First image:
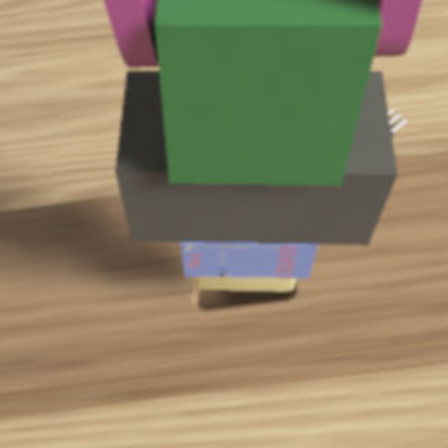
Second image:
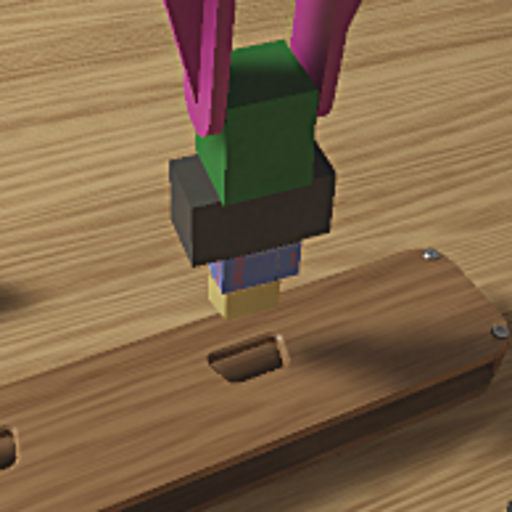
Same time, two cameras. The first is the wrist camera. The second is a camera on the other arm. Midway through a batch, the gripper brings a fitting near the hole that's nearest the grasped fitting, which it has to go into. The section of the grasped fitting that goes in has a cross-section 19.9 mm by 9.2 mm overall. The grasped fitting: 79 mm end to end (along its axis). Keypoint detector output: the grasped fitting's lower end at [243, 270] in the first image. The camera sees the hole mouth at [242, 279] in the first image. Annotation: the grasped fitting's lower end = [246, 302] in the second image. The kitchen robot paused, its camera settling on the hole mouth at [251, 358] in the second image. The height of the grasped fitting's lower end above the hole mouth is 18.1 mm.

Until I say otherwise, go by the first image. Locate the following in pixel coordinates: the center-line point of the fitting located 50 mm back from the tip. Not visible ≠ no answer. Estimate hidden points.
[253, 121]
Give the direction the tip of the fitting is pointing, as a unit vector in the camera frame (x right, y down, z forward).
[0.04, 0.53, 0.84]
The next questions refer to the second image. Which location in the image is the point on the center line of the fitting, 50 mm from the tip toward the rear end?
[252, 168]
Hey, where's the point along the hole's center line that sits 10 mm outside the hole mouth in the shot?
[254, 335]
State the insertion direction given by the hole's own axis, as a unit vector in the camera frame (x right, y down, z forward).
[-0.07, 0.75, 0.66]
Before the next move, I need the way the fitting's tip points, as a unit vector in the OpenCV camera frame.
[-0.01, 0.73, 0.69]
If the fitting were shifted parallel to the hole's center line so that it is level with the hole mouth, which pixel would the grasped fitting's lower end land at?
[241, 344]
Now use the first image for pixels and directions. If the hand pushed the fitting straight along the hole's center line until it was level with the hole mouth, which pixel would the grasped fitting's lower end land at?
[246, 302]
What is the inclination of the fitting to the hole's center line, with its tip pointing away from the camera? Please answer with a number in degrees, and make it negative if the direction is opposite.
0
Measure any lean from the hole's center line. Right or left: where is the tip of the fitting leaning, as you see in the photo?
left
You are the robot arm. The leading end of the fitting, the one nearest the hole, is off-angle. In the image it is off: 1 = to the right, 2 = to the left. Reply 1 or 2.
2
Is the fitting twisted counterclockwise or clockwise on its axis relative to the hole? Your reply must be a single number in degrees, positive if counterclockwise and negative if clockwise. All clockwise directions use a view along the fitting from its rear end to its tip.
-7
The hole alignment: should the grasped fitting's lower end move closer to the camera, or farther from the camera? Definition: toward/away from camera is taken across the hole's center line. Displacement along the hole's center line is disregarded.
farther
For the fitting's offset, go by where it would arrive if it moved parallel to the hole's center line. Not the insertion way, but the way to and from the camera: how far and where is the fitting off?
5.8 mm too close to the camera
